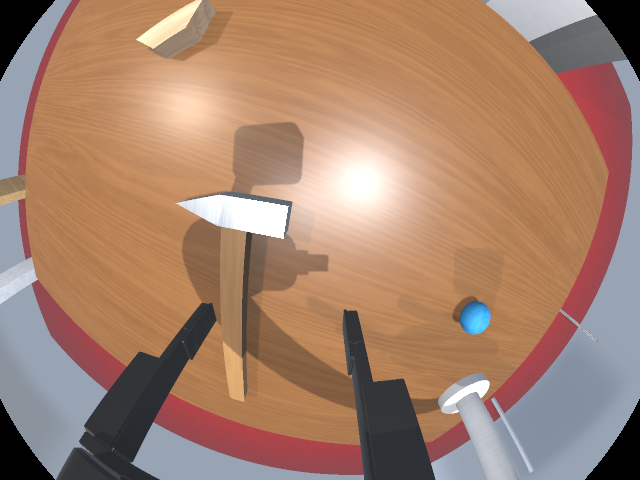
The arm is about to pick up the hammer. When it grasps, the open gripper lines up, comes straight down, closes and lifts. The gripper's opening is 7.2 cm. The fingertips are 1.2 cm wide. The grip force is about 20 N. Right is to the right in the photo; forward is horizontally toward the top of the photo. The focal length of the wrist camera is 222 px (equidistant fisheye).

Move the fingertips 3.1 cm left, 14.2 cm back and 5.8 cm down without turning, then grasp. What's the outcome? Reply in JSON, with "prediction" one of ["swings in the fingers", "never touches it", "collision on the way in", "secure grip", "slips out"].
{"prediction": "collision on the way in"}

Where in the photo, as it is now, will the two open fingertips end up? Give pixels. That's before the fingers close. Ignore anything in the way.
(241, 378) and (303, 384)
